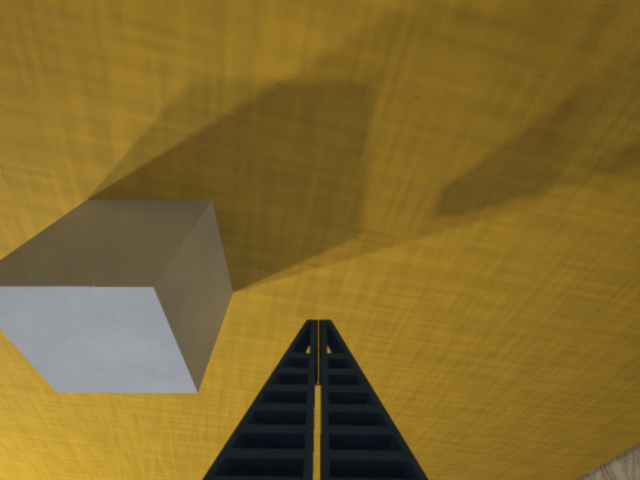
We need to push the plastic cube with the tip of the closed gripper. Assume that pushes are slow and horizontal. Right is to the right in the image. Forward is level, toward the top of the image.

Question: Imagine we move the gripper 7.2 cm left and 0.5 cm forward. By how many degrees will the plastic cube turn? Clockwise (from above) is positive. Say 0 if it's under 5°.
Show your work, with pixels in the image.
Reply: The push goes from [318, 329] to [145, 320].
In the image, it goes mostly left.
The center of mass is at [138, 290]. Projected to the push's height, it's at [117, 320].
The push's line passes through the center of mass.
Pushing left, through the center of mass, slides it with almost no turn.
Answer: 0

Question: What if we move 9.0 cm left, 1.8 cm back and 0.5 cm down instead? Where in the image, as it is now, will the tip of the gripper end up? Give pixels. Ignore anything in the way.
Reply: [127, 346]

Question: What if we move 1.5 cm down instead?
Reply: [319, 304]

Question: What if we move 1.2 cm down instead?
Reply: [319, 308]

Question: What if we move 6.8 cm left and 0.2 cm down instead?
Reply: [159, 325]

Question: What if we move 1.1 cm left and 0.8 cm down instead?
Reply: [293, 315]

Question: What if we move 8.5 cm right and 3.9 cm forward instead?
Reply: [564, 256]
